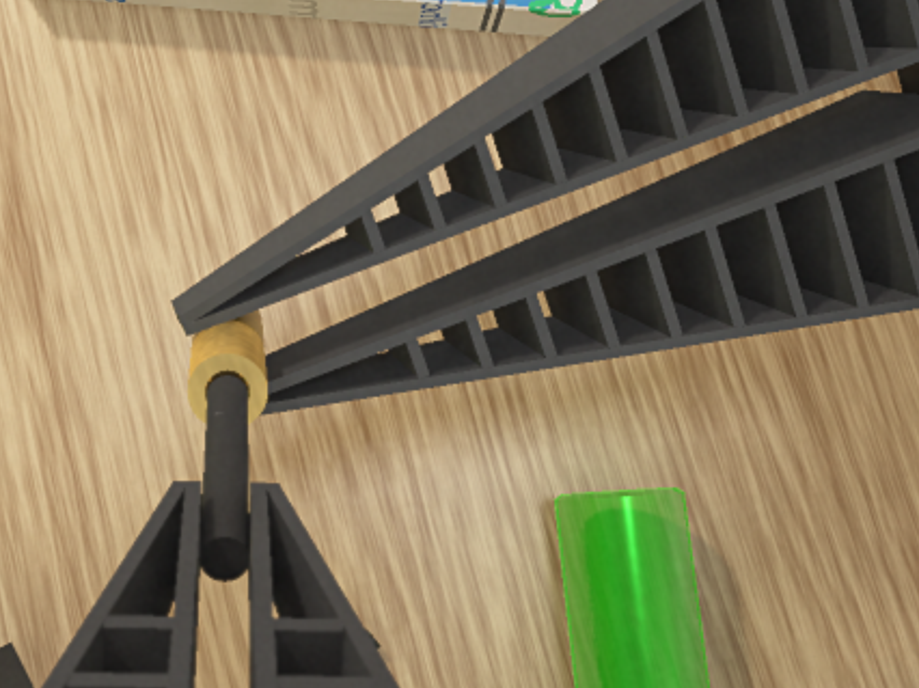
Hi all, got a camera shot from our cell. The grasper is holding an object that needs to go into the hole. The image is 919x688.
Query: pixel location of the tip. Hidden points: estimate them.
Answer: x=227, y=394

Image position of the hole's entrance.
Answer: x=227, y=392

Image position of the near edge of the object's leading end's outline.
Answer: x=227, y=375

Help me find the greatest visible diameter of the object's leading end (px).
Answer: 40

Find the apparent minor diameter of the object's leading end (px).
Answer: 37

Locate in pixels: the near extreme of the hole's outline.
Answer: x=227, y=371

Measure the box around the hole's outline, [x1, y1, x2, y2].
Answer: [206, 371, 248, 412]

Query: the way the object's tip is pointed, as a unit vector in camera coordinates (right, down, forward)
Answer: [0.00, -0.30, 0.95]

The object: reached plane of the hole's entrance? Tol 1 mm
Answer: Yes

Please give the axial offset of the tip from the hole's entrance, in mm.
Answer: 0.4

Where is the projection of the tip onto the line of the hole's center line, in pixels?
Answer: x=227, y=393

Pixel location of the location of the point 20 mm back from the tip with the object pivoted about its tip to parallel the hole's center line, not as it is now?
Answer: x=226, y=456

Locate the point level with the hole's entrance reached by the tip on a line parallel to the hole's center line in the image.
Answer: x=227, y=393

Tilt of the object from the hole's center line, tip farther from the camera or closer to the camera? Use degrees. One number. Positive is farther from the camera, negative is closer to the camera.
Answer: -6

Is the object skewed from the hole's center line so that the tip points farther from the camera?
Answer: No
